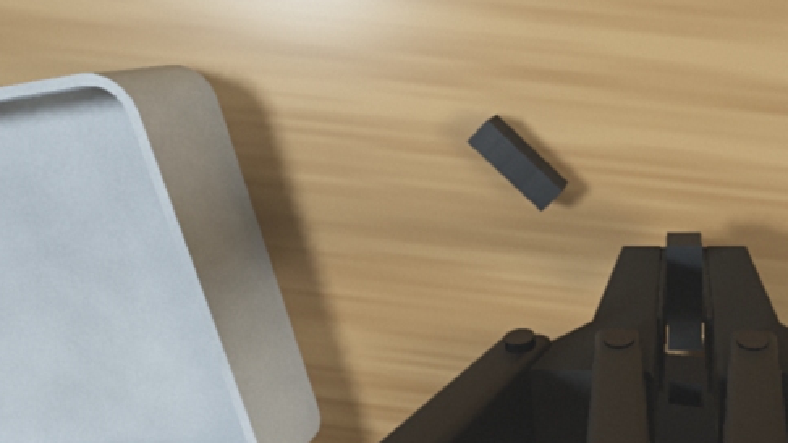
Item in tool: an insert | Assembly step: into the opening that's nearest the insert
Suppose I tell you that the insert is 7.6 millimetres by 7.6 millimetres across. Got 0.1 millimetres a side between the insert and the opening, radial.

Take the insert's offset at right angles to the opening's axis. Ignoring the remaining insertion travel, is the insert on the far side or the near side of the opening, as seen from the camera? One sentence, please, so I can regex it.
It is on the far side.

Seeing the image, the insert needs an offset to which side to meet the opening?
The right

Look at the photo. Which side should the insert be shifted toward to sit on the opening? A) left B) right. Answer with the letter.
B

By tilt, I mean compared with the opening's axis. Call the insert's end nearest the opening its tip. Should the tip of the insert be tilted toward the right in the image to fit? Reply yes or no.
no

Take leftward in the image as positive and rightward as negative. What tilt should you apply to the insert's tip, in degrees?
7°
